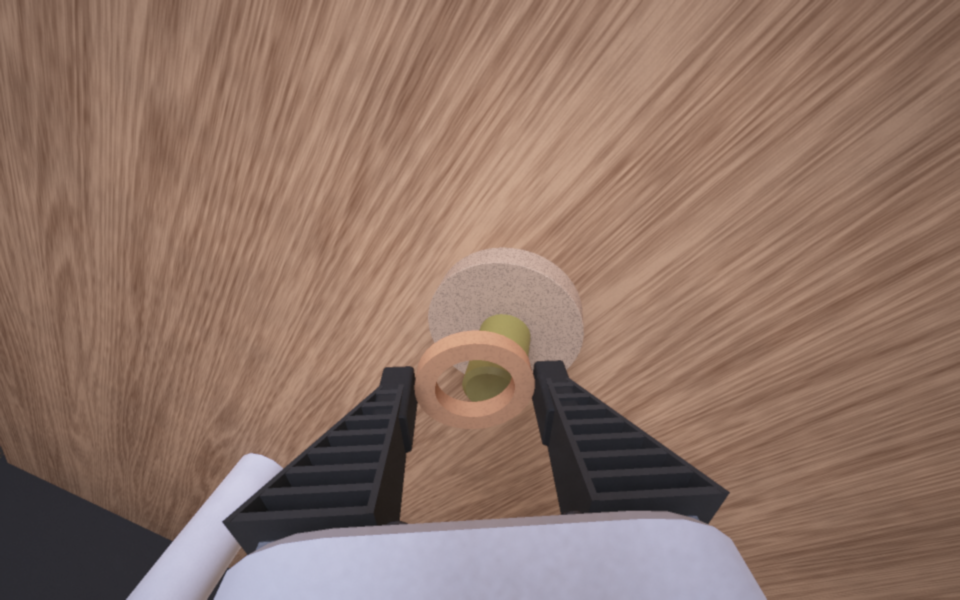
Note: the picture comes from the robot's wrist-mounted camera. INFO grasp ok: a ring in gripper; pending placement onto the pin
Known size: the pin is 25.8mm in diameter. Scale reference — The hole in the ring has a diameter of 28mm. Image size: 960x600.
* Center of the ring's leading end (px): (474, 375)
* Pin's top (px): (491, 393)
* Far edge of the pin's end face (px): (486, 409)
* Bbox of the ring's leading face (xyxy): [416, 330, 530, 413]
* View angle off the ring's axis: 44.5°
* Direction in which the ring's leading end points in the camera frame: [-0.05, -0.54, 0.84]
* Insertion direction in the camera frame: [0.20, -0.54, 0.82]
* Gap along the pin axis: 8.7 mm
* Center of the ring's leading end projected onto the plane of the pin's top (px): (479, 359)
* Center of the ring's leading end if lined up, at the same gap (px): (487, 409)
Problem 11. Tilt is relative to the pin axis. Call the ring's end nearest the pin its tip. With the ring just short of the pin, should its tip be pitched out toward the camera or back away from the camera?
Out toward the camera
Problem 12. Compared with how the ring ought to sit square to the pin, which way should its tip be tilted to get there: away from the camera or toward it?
Toward it
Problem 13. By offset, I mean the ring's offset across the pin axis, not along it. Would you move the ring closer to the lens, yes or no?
No
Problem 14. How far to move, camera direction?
16.5 mm away from the camera.
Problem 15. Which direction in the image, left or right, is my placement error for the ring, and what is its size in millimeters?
Left, 8.1 mm
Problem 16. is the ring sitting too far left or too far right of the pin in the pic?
too far left
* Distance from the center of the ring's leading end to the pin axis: 18.4 mm
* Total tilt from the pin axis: 14.7°
